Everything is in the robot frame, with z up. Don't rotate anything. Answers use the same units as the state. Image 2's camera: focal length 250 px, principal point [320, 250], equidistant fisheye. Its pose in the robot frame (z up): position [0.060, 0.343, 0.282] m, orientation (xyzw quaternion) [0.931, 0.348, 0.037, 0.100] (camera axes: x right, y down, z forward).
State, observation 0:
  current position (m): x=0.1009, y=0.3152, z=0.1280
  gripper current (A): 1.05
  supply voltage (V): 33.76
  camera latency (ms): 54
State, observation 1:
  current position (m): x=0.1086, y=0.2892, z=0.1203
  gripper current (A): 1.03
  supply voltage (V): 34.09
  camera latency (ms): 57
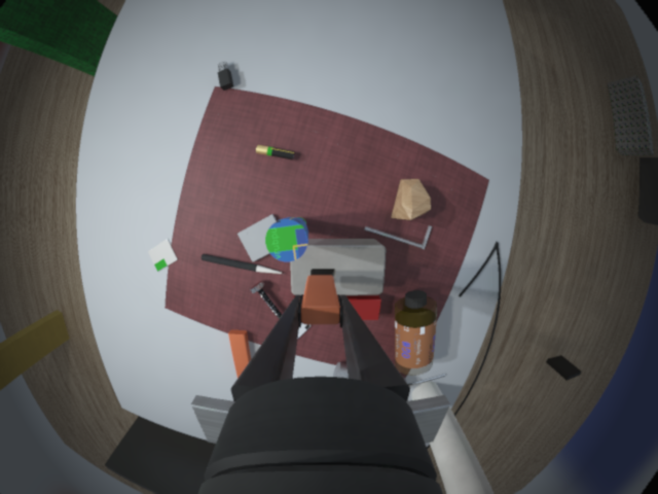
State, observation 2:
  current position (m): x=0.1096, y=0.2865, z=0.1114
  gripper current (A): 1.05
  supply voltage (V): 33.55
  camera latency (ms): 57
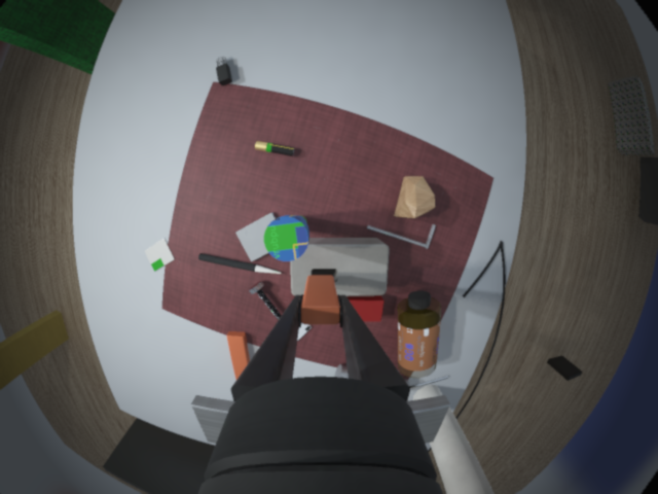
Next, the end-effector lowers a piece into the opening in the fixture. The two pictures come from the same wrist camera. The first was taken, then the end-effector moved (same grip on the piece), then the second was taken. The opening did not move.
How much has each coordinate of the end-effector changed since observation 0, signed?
x=0.0087, y=-0.0287, z=-0.0166
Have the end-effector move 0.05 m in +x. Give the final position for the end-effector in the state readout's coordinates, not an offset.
x=0.1596, y=0.2865, z=0.1114
